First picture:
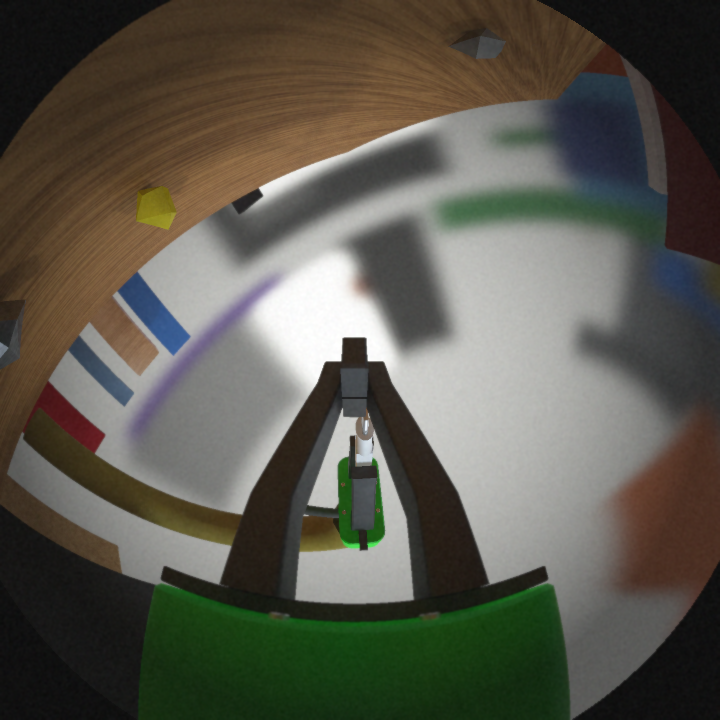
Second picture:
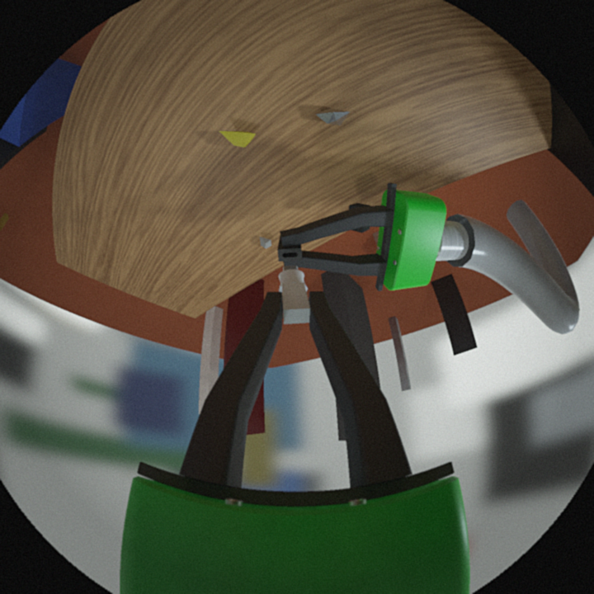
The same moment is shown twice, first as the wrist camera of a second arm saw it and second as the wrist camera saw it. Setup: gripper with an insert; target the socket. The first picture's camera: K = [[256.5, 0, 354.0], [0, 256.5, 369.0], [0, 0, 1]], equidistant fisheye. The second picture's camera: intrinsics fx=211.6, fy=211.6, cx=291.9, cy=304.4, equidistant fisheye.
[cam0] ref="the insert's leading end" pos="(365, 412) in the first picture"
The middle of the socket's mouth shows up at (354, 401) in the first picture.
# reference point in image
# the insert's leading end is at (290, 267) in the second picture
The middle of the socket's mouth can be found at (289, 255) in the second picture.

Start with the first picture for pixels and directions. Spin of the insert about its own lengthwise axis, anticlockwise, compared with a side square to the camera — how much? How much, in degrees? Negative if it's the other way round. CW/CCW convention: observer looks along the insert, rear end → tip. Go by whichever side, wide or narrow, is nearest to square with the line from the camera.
-7
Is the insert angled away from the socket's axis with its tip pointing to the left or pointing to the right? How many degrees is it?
0°
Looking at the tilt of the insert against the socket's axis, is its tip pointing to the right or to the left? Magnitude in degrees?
0°
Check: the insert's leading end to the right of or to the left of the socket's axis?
right
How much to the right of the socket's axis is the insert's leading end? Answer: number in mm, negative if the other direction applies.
6.5
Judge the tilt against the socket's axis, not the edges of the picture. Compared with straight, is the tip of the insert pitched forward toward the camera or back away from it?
The tip is pitched back away from the camera.
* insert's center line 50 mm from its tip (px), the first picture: (363, 454)
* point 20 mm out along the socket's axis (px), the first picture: (354, 421)
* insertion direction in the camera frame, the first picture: [0.00, -0.70, -0.71]
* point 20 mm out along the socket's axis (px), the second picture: (289, 265)
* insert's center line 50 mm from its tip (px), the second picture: (294, 302)
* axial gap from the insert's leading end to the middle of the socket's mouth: 11.0 mm
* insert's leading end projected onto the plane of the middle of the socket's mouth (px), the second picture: (290, 261)
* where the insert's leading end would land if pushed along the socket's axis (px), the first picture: (366, 401)
